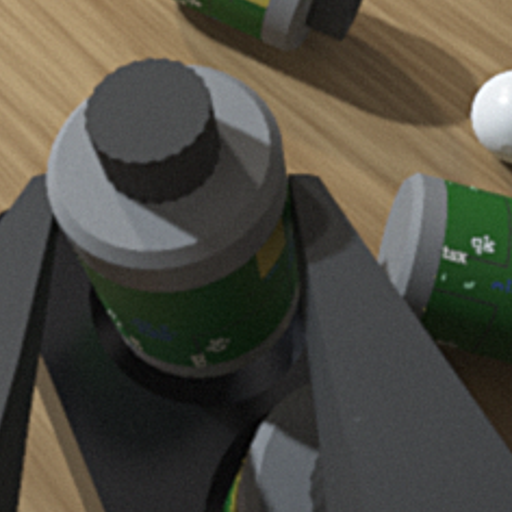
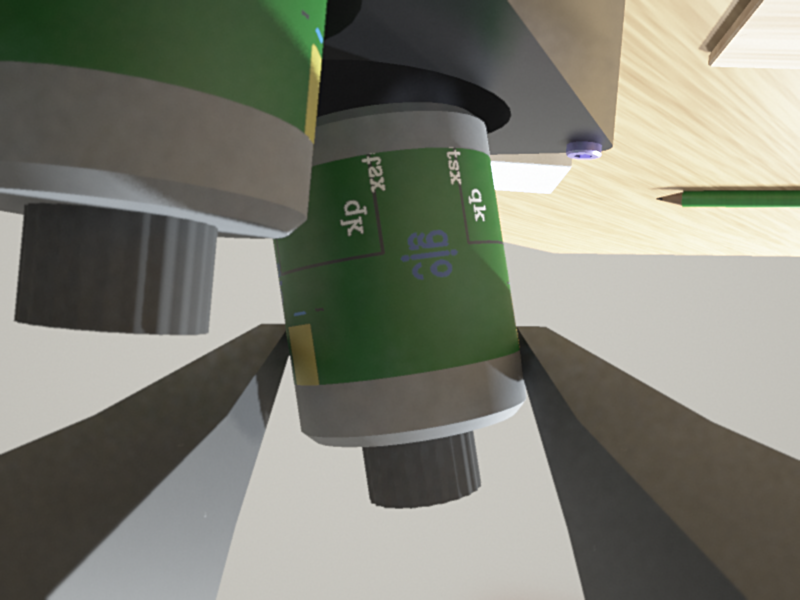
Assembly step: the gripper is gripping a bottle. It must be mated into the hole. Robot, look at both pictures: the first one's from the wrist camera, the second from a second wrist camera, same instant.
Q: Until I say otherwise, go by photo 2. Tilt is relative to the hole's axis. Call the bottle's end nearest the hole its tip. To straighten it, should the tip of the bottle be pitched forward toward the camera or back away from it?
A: The tip should be pitched forward toward the camera.
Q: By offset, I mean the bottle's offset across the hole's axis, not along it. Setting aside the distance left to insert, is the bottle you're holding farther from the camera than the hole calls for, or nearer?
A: Nearer
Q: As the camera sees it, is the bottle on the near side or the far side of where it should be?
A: the near side
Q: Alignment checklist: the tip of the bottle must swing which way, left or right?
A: right
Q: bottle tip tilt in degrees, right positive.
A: -13
